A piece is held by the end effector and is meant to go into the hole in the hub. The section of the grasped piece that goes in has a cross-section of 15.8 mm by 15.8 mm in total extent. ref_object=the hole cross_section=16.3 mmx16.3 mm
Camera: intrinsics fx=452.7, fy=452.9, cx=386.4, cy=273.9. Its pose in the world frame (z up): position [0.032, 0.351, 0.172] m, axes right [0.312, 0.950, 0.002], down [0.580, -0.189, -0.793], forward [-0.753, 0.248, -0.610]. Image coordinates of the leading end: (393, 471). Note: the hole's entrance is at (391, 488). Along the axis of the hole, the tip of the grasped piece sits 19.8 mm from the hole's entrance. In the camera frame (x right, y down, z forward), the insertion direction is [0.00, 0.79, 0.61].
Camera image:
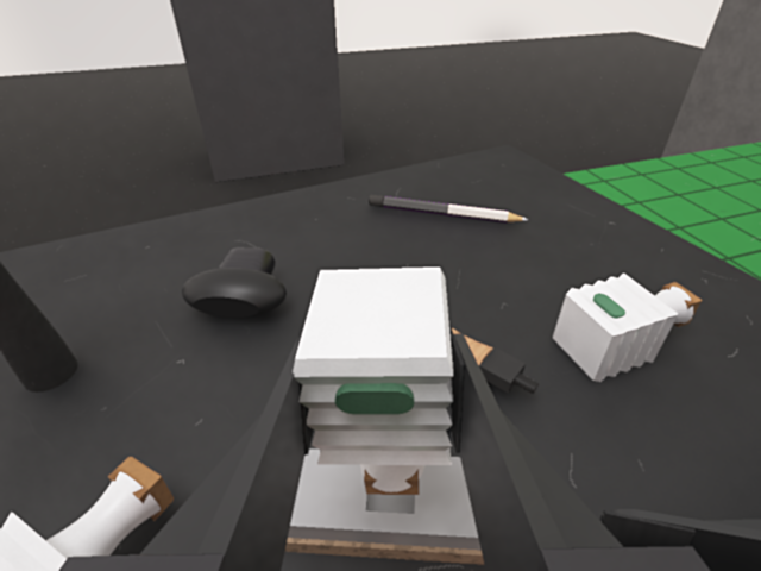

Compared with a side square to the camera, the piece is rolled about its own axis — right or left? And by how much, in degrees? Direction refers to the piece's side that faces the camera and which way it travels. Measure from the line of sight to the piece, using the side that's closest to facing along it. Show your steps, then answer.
Across its leading end, its midline runs from (370, 470) to (417, 471)
Square to the camera, that would run from (370, 474) to (417, 468)
So it's rolled about 8° left
So: 8 degrees left
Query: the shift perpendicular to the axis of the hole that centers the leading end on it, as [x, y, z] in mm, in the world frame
[-4.6, 0.8, 0.0]
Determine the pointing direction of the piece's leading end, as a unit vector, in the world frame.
[0.04, 0.06, -1.00]
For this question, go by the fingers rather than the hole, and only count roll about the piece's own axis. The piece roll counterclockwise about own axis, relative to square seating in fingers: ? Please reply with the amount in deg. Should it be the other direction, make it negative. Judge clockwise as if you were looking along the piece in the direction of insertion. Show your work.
Across its leading end, its midline runs from (370, 470) to (417, 471)
Square in the fingers, that would run from (370, 472) to (417, 469)
So it's rolled about 4° clockwise
So: -4
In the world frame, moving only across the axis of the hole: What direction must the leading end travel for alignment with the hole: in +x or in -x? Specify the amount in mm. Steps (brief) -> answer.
Move right ≈ -0.8 mm, along [0.34, 0.94, 0.00]
Move away from the camera ≈ 4.5 mm, along [-0.94, 0.34, 0.00]
x: -0.8 × 0.34 + 4.5 × -0.94 = -4.5 mm
So: 4.5 mm -x
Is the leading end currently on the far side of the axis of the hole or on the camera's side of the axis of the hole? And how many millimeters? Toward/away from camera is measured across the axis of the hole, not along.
4.5 mm to the camera's side
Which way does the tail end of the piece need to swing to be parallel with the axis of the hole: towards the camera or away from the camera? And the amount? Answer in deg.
1 degree towards
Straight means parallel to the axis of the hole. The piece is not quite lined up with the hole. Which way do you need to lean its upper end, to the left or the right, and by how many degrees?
To the right, 4°
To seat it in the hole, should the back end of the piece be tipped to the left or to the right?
right
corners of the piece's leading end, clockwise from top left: (371, 449), (417, 449), (417, 495), (368, 494)
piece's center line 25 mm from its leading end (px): (388, 422)
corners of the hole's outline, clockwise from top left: (369, 465), (414, 467), (414, 514), (365, 511)
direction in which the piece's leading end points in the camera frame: [0.07, 0.80, 0.59]
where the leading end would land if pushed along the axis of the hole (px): (393, 501)
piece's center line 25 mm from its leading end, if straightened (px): (394, 424)
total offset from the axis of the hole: 4.6 mm
